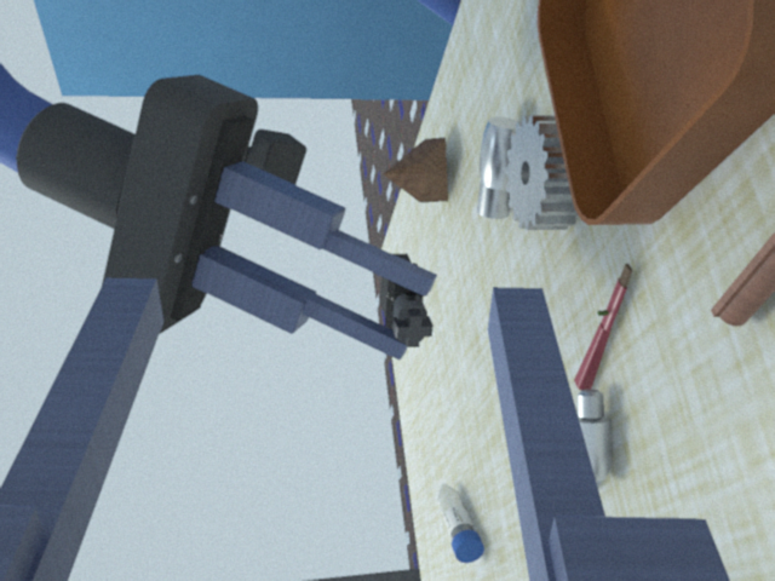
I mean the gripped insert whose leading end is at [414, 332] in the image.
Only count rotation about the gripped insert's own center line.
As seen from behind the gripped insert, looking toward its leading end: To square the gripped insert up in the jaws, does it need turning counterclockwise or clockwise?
counterclockwise

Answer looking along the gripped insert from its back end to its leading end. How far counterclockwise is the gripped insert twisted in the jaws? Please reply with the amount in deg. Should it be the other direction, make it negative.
-16

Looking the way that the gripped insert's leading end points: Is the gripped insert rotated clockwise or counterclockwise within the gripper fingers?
clockwise
